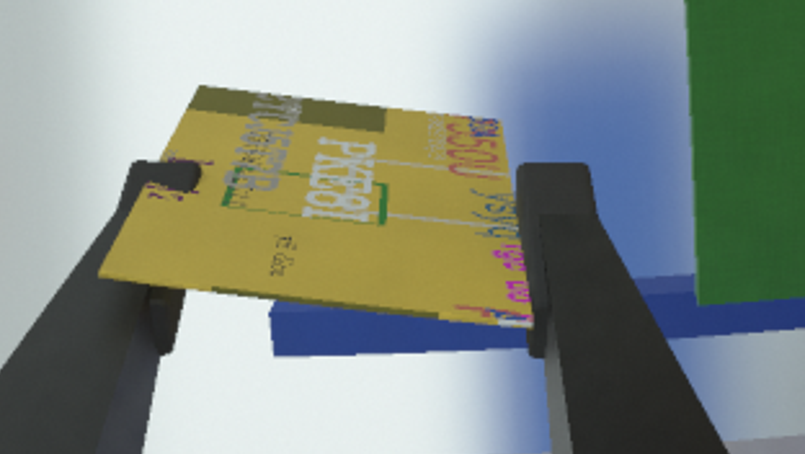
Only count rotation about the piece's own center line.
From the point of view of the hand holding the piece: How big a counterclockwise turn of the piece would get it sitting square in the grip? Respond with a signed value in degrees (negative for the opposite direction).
7
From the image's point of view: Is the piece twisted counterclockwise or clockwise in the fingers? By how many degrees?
Clockwise, 7°
